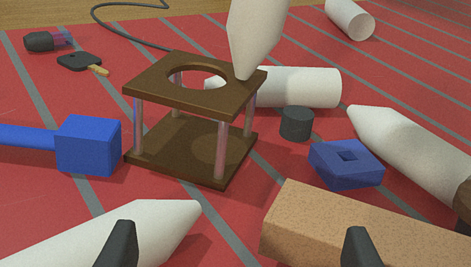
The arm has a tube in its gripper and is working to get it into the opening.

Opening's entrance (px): (197, 74)
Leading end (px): (241, 77)
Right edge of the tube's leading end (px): (248, 78)
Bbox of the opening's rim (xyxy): [167, 62, 227, 88]
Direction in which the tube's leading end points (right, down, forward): [-0.23, 0.84, 0.50]
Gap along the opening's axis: 1 mm
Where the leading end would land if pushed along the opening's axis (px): (241, 79)

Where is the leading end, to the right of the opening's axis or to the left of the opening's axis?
Right

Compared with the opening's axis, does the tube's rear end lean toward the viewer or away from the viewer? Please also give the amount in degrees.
Away, 1°

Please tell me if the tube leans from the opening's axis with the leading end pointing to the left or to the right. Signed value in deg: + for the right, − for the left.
-7

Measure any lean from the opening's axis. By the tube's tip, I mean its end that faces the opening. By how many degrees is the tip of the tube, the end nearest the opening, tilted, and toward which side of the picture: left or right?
7° to the left
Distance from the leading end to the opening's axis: 23 mm
